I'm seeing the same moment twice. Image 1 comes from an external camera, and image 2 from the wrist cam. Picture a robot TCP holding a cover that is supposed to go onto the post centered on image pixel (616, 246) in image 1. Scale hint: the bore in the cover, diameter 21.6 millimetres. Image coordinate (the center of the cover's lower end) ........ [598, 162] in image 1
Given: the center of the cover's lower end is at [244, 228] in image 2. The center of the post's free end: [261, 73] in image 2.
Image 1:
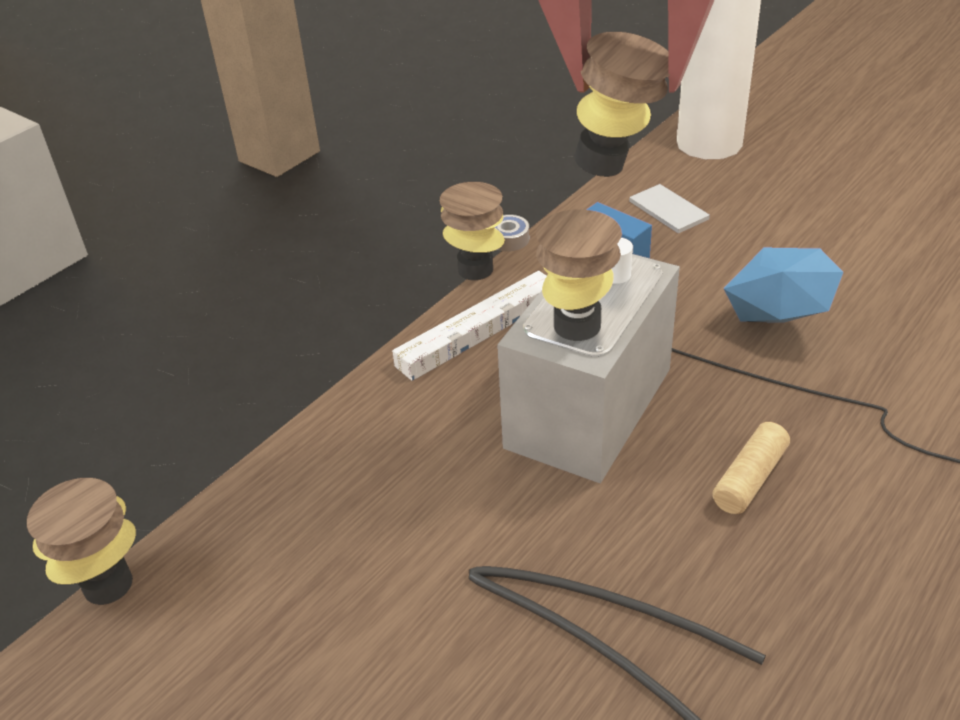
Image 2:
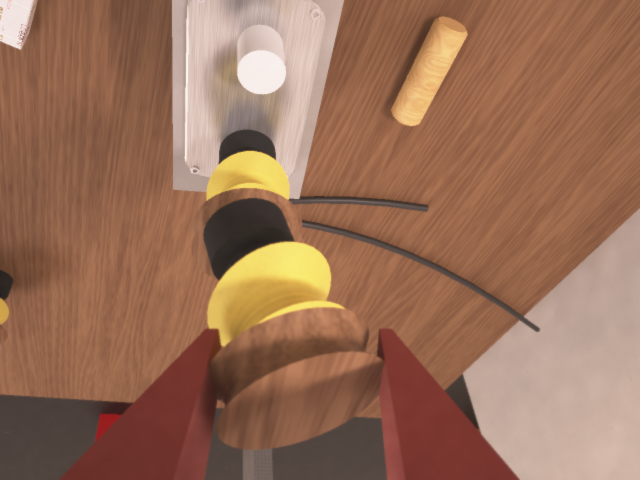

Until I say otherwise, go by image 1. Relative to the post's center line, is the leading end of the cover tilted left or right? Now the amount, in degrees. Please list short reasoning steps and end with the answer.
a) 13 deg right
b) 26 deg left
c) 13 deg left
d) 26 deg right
Leading end at [598, 162]
50 mm back along its center line: [622, 85]
If it were straight, that would be at [601, 81]
The difference has a component of 21.2 px right
At about 1.85 px/mm, that's 21.2 / 1.85 = 11.5 mm
Its tail end leans asin(11.5 / 50) = 13° that way, so its leading end points left
Answer: c

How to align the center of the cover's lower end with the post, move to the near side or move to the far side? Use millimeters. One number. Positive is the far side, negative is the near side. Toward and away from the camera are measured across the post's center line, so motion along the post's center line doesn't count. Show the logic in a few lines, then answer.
Image 1: leading end at [598, 162], post at [616, 246]
Image 2: leading end at [244, 228], post at [261, 73]
Let g be the gap along the axis, d the offset away from image 1's camera, and s the offset to the right in image 1
s ≈ -12.7 mm
In image 1 it looks 48.1 mm out along the axis: 0.82 g + 0.57 d + 0.01 s = 48.1
In image 2 it looks 51.9 mm out along the axis: 0.5 g - 0.84 d - 0.2 s = 51.9
Solving: g = 70.5 mm, d = -16.8 mm
Answer: +16.8

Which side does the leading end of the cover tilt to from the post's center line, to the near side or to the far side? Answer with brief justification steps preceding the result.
If it were straight, the cover would be seen about 60° from end-on
It's seen about 58° from end-on
Its tail end leans 60 - 58 = 2° to the near side, so its leading end points to the far side
Answer: far side
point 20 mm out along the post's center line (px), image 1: [617, 219]
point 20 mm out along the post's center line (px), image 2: [263, 100]
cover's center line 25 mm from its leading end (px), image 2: [263, 282]
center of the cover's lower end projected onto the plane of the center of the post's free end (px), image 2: [244, 113]
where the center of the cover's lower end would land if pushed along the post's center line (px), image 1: [595, 261]

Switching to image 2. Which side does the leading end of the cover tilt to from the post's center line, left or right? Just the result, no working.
left
